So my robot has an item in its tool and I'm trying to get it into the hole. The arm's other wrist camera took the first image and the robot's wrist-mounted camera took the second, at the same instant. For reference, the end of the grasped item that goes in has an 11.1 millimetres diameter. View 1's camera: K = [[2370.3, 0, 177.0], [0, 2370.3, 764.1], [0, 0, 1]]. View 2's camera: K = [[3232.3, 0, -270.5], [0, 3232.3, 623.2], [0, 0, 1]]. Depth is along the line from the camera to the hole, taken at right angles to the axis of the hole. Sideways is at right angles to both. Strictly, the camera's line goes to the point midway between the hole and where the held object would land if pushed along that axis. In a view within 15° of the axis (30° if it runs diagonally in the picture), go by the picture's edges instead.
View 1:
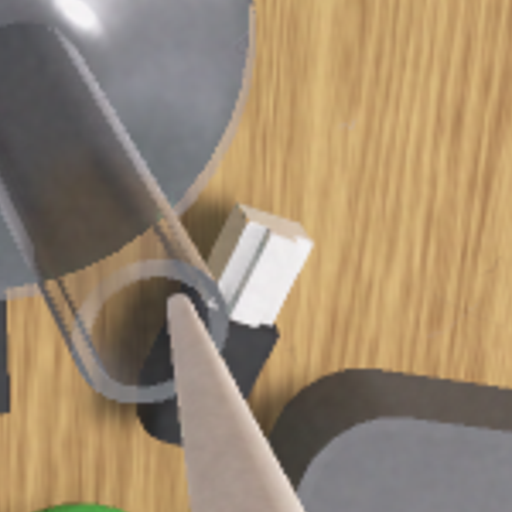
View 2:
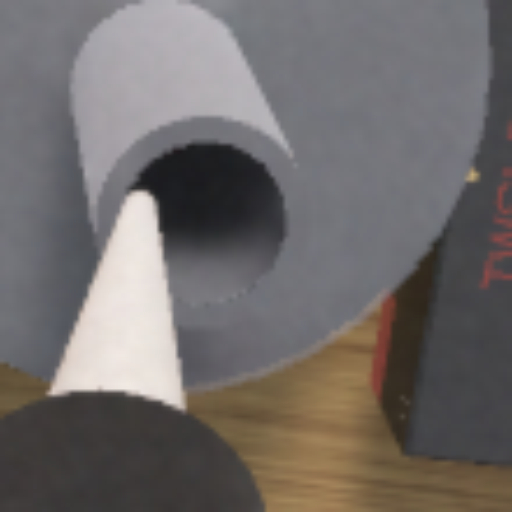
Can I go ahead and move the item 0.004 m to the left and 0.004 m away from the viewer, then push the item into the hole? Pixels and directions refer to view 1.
No. Swing the item's back end 5° to the right and 7° away from the viewer, pivoting on its tip. Then make that move, and push it straight in.
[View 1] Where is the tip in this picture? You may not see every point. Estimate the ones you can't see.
[178, 304]
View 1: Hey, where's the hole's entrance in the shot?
[150, 332]
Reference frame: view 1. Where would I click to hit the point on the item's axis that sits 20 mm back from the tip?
[210, 406]
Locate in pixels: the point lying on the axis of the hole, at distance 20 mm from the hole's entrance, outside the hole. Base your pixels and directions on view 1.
[210, 444]
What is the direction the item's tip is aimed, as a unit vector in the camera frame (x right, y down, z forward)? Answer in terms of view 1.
[-0.14, -0.59, 0.80]
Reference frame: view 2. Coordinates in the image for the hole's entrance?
[203, 223]
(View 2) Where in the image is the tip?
[139, 207]
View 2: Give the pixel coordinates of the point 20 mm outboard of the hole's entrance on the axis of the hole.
[224, 289]
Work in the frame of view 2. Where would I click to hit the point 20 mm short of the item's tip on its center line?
[127, 311]
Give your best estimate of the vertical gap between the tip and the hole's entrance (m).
0.004
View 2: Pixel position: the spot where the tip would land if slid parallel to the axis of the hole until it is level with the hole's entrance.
[136, 195]
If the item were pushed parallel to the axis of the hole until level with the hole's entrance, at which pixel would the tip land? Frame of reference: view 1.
[166, 283]
